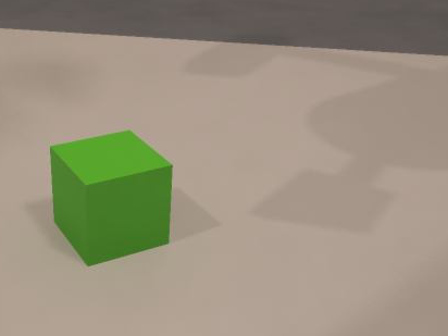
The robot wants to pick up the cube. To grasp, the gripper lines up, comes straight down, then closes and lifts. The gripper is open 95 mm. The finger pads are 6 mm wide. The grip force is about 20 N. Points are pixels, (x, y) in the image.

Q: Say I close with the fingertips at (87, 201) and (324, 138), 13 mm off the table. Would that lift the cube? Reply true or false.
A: false
